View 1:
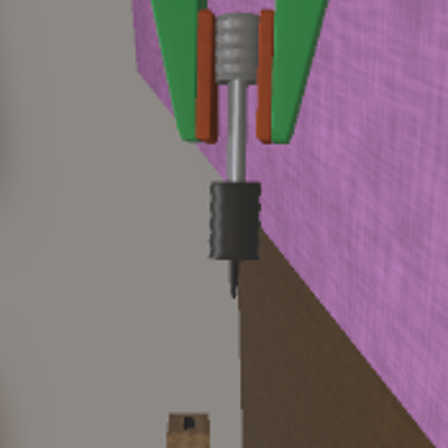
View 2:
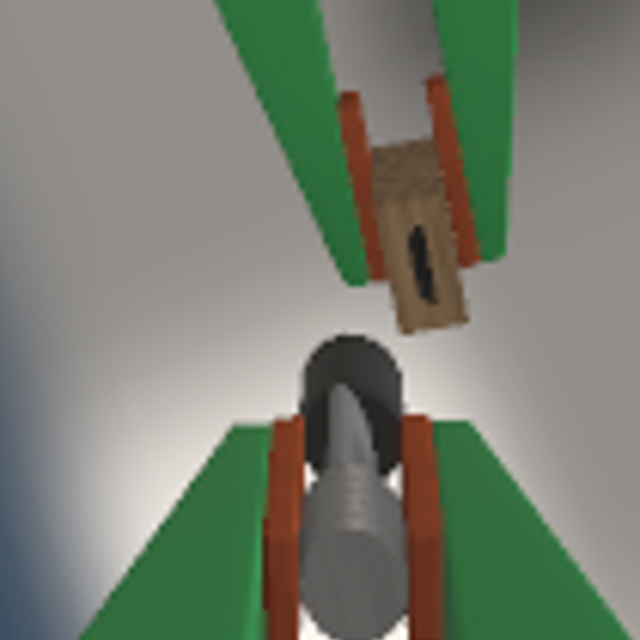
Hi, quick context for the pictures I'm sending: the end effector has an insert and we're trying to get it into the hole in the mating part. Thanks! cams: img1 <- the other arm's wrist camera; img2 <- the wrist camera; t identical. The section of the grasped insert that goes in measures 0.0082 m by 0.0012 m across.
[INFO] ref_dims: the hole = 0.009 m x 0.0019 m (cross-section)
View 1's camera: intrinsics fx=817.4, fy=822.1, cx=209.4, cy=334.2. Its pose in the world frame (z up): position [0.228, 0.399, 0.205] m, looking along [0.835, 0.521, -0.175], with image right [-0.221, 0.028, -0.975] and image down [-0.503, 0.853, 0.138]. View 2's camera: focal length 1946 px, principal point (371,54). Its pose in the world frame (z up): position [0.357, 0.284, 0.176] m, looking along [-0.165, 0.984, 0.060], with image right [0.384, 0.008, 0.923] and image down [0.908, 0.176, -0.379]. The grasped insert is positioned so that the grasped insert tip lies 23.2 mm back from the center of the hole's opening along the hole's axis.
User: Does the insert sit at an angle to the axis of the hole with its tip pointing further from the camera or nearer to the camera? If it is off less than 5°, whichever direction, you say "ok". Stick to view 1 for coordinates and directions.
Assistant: ok
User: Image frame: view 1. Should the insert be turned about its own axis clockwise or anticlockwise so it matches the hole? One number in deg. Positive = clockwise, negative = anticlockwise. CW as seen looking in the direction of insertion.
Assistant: 2.1
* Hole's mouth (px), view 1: (188,422)
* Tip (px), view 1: (233,296)
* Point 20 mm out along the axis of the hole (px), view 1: (190,313)
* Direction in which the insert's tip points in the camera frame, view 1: [-0.02, 0.98, 0.18]
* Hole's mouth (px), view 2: (421,265)
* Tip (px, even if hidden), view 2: (351,359)
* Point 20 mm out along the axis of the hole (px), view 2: (429,334)
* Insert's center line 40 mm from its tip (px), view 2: (352,544)
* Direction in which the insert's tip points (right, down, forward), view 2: [-0.01, -0.19, 0.98]
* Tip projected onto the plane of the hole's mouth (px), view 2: (351,277)
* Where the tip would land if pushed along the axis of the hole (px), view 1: (230,423)
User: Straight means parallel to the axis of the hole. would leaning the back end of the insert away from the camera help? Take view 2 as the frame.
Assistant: yes
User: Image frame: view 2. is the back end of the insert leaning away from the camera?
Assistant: no
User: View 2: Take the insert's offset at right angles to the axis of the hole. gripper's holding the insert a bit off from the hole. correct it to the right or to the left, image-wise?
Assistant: to the right
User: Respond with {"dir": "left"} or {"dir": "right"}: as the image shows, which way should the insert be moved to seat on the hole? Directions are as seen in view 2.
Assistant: {"dir": "right"}
